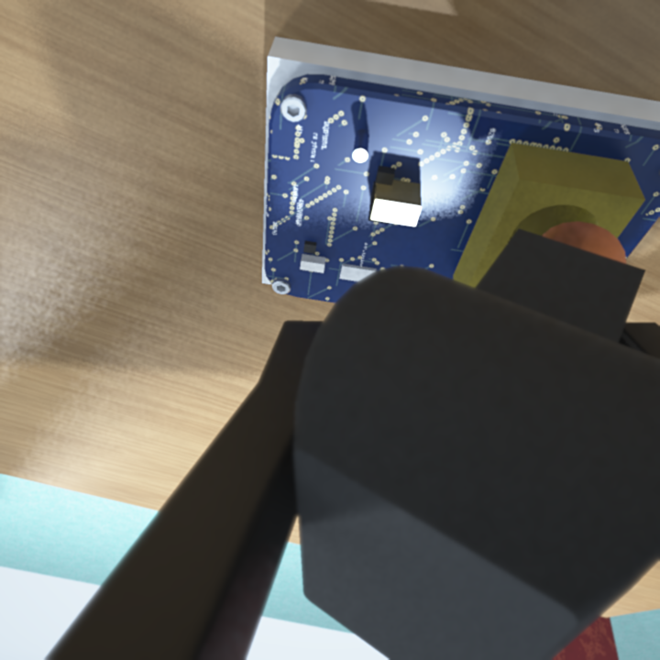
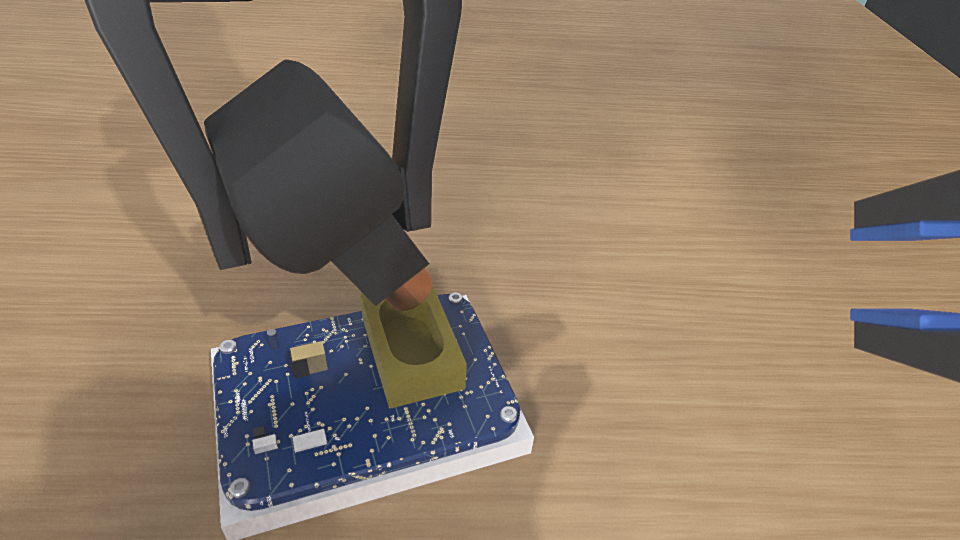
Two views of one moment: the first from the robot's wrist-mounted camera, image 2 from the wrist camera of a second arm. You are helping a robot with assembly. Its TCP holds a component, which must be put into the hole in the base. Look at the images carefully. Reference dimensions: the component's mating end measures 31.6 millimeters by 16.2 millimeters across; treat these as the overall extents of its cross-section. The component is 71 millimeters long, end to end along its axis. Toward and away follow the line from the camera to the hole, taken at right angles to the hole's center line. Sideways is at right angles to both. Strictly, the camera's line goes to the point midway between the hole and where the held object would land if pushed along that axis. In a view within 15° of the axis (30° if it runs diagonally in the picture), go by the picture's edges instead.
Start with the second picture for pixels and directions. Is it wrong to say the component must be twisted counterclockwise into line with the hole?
Yes
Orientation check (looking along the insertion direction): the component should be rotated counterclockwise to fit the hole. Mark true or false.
False
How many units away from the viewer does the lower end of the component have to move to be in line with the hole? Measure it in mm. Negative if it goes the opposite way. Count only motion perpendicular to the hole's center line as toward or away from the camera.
-7.8
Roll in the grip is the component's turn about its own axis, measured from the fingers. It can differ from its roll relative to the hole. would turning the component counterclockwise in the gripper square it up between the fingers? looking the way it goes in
yes
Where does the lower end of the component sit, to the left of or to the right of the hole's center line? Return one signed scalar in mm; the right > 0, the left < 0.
-2.0
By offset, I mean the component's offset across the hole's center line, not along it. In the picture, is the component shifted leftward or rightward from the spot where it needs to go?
It's shifted leftward.
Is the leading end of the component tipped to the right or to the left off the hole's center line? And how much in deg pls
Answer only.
29 degrees right
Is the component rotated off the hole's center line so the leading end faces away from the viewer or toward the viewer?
Away
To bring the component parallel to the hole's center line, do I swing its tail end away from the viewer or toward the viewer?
Away
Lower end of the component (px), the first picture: [566, 287]
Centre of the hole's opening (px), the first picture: [538, 262]
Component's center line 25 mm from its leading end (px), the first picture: [525, 364]
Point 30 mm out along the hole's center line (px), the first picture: [561, 369]
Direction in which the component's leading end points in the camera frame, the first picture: [0.55, -0.58, 0.60]
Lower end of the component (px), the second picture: [403, 278]
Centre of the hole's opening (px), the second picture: [410, 327]
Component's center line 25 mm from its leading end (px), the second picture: [361, 231]
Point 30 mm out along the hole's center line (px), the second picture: [408, 261]
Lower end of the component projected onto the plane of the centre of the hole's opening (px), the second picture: [404, 311]
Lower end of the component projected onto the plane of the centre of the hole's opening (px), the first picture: [553, 236]
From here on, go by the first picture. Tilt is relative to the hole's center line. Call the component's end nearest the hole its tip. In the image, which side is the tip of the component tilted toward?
Right
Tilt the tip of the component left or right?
Left
